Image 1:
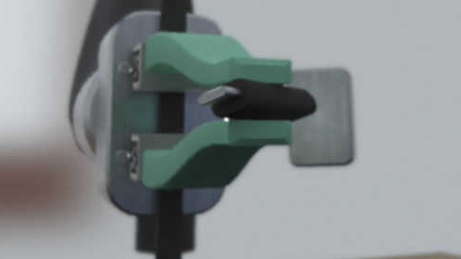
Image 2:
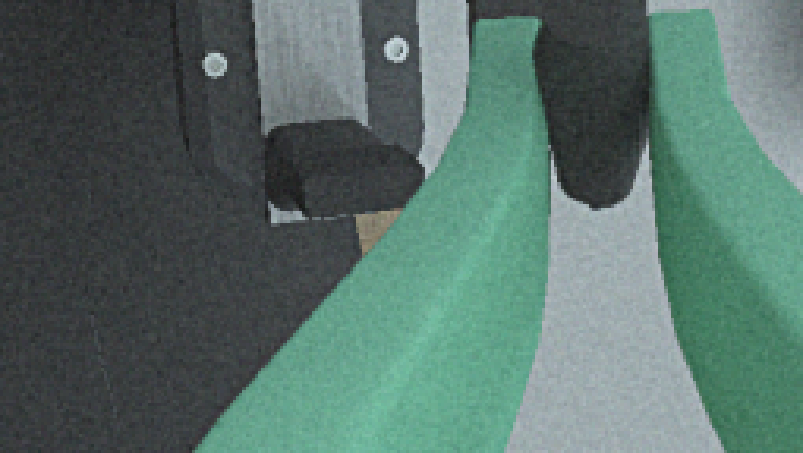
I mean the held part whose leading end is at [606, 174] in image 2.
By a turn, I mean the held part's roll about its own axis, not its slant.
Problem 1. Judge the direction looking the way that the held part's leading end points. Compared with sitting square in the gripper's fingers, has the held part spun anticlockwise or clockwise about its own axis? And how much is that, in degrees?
19° clockwise

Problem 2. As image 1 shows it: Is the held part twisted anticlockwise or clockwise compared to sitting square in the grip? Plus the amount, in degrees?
19° anticlockwise
